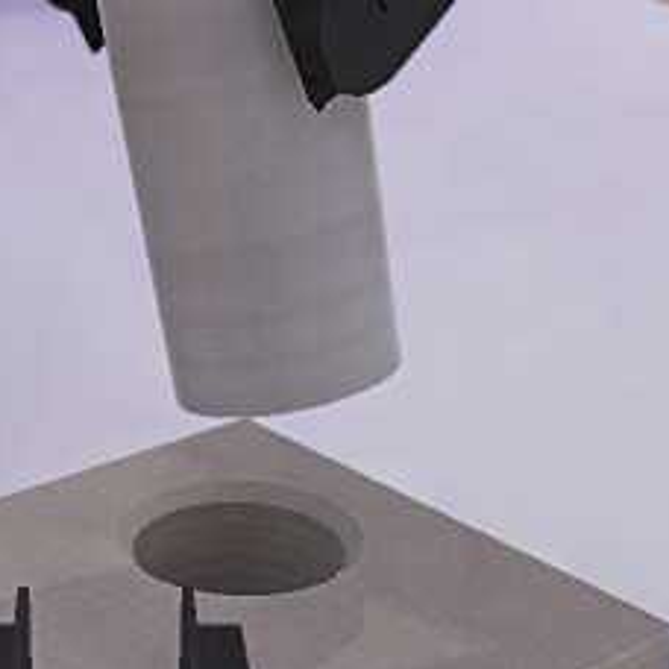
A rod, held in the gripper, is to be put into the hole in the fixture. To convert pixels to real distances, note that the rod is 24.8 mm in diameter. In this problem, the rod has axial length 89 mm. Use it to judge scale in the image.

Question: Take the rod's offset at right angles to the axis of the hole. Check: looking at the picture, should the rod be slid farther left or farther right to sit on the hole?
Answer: Farther left
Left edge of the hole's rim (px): (133, 530)

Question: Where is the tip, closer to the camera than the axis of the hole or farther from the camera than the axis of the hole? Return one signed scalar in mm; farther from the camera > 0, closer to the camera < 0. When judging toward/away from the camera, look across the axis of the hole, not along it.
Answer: -3.4

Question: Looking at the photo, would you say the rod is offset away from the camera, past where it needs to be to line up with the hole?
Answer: No
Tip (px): (287, 376)
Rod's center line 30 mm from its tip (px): (240, 87)

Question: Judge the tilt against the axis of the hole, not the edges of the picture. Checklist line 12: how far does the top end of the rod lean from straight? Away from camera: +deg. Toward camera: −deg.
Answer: 4.5°
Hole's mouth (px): (239, 534)
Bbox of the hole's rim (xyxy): [132, 487, 346, 587]
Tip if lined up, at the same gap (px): (247, 363)
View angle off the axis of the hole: 62.5°
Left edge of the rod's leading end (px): (175, 395)
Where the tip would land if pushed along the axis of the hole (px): (277, 549)
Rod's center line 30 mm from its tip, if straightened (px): (304, 86)
